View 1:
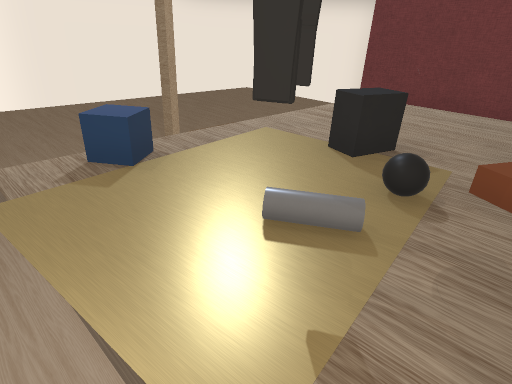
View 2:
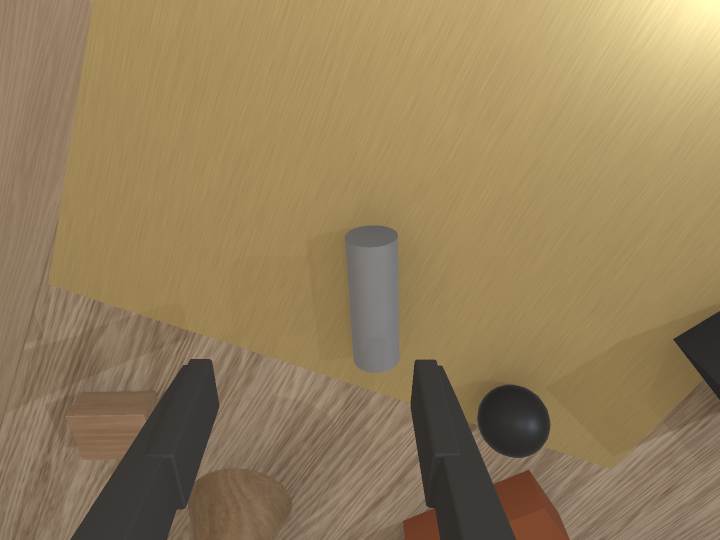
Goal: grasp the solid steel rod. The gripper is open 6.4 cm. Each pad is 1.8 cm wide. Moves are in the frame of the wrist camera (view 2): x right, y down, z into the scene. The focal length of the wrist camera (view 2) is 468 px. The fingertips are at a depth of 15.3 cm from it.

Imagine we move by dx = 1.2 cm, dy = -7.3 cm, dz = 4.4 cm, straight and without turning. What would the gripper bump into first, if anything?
Nothing
